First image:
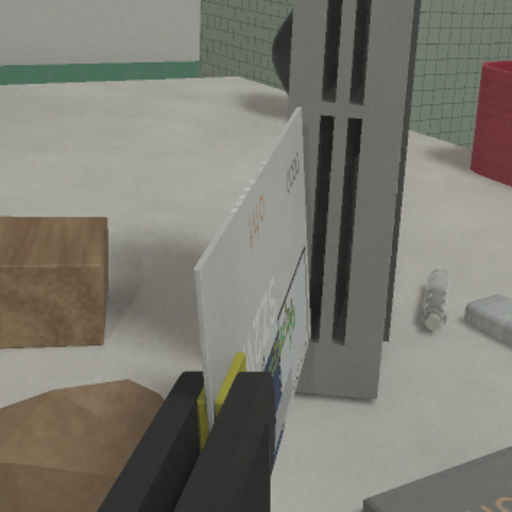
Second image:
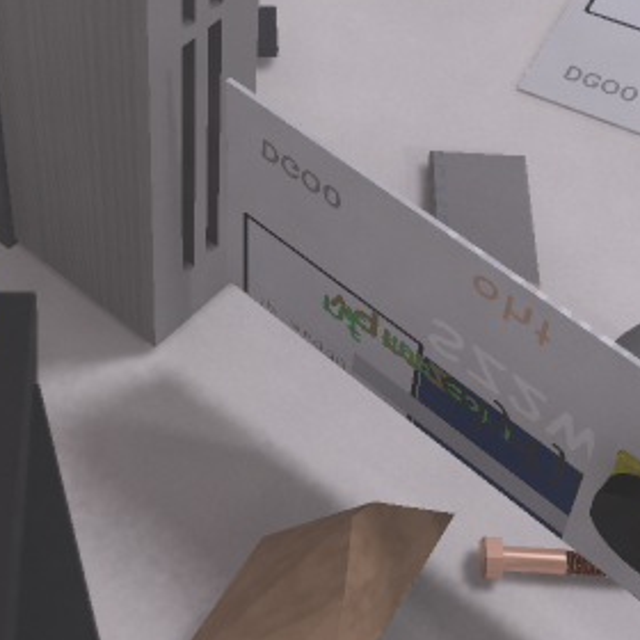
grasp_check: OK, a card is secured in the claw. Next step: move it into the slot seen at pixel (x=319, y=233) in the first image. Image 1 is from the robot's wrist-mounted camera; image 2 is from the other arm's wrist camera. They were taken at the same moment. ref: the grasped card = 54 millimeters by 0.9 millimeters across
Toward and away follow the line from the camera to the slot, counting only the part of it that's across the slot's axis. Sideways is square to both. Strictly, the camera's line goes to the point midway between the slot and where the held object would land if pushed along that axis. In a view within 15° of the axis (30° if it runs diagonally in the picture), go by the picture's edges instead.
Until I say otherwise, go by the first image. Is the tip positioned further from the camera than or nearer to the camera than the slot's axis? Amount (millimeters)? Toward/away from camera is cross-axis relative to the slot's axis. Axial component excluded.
Nearer, 4.2 mm
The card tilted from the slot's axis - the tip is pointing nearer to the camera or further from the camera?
Nearer
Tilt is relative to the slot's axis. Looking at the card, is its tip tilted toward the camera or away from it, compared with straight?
toward
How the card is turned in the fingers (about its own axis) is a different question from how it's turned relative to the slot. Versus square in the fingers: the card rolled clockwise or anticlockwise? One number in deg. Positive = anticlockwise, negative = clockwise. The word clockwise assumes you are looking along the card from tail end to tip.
0
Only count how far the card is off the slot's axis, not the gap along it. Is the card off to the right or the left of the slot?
It's off to the left.
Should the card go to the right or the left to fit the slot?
It should go to the right.
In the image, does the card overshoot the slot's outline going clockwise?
No.
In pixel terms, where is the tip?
(304, 226)
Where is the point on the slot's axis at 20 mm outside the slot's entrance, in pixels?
(309, 262)
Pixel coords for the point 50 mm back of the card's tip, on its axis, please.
(263, 330)
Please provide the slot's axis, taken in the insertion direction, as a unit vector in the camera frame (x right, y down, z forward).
[0.03, -0.30, 0.95]
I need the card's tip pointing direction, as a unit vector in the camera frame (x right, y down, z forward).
[0.04, -0.35, 0.94]
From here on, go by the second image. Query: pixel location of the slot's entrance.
(188, 165)
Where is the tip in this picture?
(228, 185)
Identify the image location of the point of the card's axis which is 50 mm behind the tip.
(485, 375)
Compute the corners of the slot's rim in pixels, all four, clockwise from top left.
(181, 47), (195, 37), (194, 266), (182, 276)
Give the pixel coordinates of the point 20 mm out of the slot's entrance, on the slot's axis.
(280, 227)
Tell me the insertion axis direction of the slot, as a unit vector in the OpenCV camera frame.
[-0.70, -0.45, 0.56]
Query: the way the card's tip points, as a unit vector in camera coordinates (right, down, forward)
[-0.69, -0.50, 0.53]
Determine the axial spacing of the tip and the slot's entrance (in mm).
10.9 mm
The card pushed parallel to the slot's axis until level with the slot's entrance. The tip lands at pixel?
(178, 152)
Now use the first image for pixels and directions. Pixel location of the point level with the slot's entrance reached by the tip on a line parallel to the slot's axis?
(310, 211)
